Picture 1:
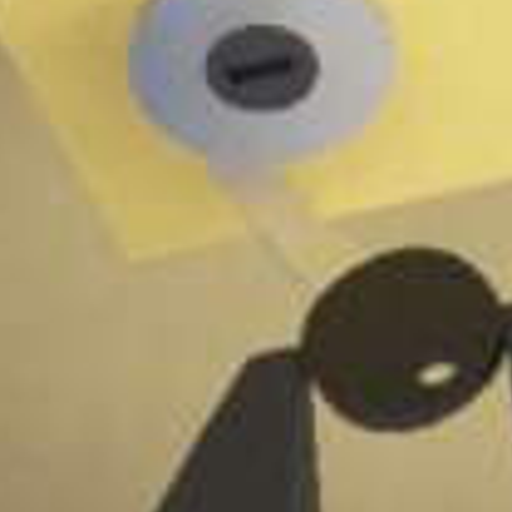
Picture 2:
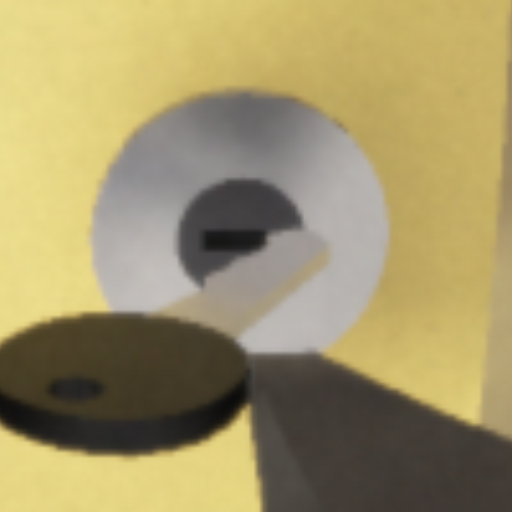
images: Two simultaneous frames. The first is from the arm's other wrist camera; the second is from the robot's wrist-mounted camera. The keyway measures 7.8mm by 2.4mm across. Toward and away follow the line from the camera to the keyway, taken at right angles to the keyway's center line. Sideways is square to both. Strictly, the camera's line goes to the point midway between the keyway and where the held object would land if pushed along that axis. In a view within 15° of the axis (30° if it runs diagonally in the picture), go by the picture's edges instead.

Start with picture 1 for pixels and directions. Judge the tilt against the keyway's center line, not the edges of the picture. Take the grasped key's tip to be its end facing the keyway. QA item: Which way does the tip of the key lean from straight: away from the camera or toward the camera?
The tip leans 10.6° away from the camera.
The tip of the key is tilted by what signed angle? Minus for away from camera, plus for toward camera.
-10.6°
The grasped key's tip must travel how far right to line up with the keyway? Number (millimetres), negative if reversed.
4.4
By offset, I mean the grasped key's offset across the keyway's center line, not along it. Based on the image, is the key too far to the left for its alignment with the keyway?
Yes
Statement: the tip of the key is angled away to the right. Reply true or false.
false
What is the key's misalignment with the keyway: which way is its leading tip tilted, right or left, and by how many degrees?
Left, 28.1 degrees
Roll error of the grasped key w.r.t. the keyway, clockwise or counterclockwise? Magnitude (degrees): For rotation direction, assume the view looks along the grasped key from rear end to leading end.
0.0°
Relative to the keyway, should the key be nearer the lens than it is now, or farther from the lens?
Nearer
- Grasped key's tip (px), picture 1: (223, 146)
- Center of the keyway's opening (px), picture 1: (261, 69)
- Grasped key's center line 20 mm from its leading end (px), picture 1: (314, 242)
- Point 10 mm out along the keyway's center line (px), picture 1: (262, 129)
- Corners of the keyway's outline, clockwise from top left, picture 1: (226, 70), (291, 54), (297, 69), (232, 85)
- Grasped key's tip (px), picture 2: (305, 239)
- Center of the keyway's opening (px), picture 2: (240, 240)
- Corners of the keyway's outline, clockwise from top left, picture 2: (203, 229), (279, 229), (278, 251), (202, 251)
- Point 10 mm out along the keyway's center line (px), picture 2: (250, 273)
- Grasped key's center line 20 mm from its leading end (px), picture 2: (214, 306)
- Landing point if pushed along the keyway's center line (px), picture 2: (294, 214)
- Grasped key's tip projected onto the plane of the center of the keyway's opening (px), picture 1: (224, 97)
